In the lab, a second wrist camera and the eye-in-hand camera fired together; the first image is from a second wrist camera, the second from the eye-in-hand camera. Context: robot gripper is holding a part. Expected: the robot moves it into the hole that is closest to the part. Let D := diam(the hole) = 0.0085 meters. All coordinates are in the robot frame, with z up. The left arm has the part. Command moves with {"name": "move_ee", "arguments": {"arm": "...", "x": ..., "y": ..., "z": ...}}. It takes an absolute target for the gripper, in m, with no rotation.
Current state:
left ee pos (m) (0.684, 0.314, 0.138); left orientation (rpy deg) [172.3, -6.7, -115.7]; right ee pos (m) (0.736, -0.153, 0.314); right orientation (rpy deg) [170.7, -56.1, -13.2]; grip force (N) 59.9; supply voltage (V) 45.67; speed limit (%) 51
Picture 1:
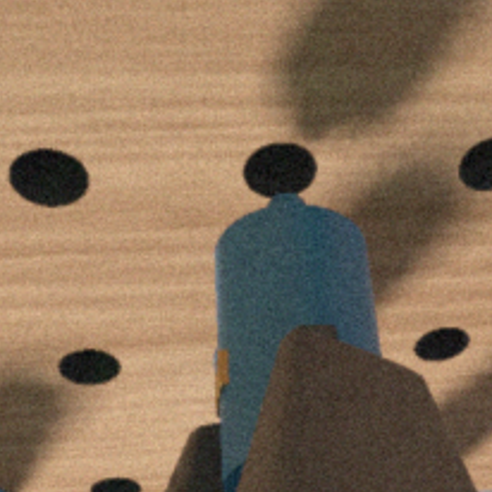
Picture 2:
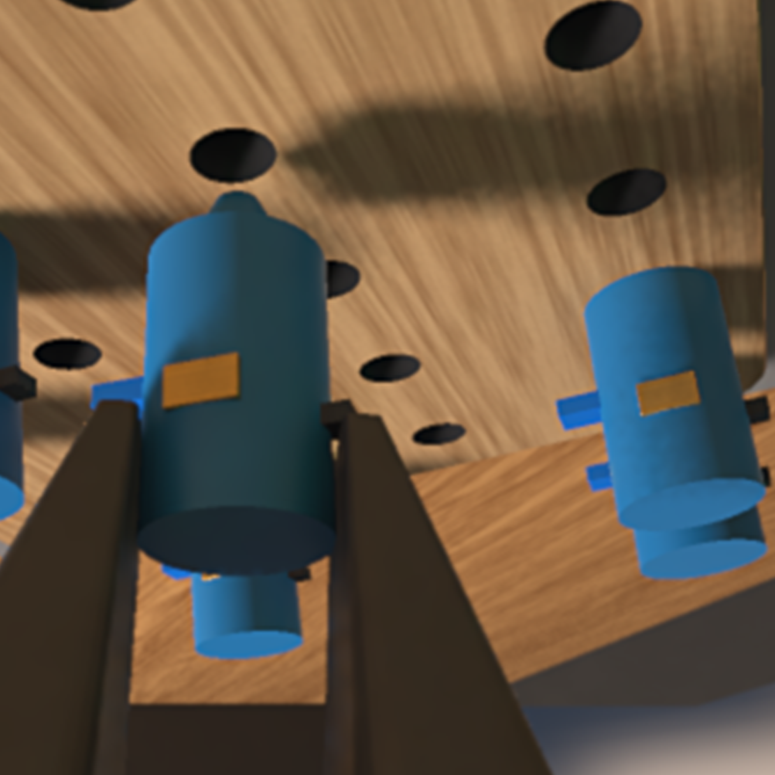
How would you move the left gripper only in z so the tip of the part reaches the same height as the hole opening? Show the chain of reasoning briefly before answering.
Now at (0.684, 0.314, 0.138)
Move by (0.000, 0.000, -0.005)
x: 0.684 + 0.000 = 0.684
y: 0.314 + 0.000 = 0.314
z: 0.138 - 0.005 = 0.133
Answer: {"name": "move_ee", "arguments": {"arm": "left", "x": 0.684, "y": 0.314, "z": 0.133}}
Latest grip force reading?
59.9 N
